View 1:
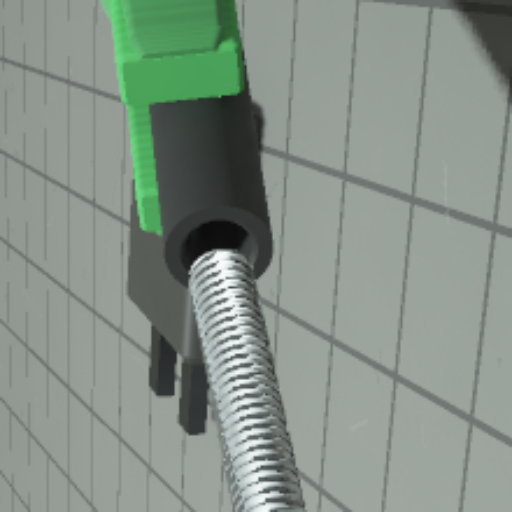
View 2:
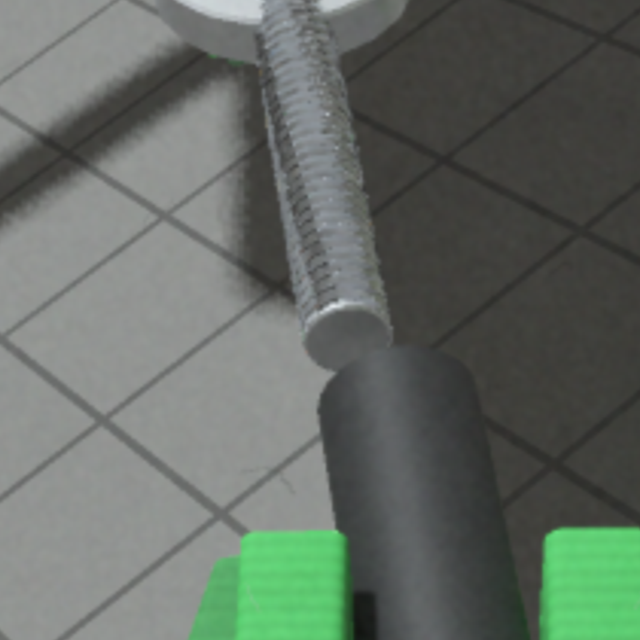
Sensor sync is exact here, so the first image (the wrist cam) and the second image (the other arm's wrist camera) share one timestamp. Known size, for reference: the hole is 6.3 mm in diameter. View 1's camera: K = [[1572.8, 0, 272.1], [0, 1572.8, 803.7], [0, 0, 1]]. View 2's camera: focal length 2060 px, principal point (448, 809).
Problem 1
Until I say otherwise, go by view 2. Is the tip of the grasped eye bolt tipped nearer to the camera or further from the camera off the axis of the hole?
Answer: Nearer
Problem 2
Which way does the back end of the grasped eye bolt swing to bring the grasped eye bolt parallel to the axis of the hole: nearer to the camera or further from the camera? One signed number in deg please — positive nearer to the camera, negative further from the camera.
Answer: 3
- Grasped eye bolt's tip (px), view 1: (220, 273)
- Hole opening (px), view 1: (219, 251)
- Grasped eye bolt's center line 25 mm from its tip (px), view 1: (263, 484)
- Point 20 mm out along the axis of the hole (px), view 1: (239, 411)
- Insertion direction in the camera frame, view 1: [-0.11, -0.86, 0.49]
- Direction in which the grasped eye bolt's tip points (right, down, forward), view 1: [-0.16, -0.86, 0.49]
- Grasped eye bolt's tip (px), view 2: (348, 341)
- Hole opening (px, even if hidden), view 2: (398, 403)
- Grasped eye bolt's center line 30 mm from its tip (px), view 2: (297, 51)
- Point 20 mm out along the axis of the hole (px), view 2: (357, 182)
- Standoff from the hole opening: 5.6 mm
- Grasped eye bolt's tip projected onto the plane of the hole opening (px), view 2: (359, 406)
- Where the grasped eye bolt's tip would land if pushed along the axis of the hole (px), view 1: (215, 230)
